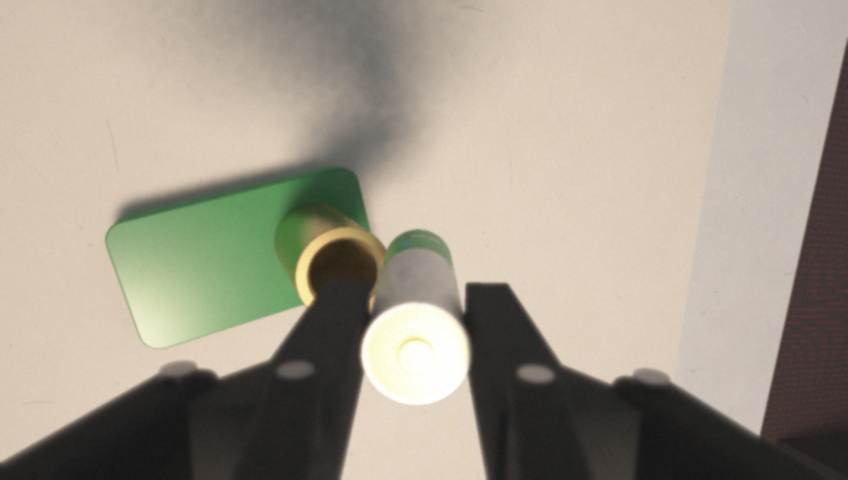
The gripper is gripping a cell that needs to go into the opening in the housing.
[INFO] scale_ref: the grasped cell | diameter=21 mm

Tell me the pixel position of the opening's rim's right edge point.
[378, 271]
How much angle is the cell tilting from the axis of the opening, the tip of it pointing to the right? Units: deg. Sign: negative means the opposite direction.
20
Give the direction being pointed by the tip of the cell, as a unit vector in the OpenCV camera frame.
[-0.01, -0.22, 0.98]
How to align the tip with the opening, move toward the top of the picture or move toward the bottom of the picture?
Down
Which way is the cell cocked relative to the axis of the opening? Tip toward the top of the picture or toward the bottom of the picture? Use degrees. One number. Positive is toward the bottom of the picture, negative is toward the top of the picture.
-1
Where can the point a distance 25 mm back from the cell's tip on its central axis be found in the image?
[417, 285]
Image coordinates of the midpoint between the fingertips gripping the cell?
[417, 316]
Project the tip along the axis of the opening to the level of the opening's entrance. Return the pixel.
[409, 256]
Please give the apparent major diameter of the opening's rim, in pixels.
70 px
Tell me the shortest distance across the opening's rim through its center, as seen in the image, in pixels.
65 px
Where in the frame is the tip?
[418, 262]
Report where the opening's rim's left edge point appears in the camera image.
[310, 278]
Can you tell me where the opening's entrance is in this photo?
[345, 275]
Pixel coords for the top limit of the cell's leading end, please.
[418, 228]
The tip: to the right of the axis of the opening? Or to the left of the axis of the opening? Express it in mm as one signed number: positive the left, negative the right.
-21.1
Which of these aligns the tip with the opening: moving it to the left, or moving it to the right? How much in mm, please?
Left, 21.1 mm
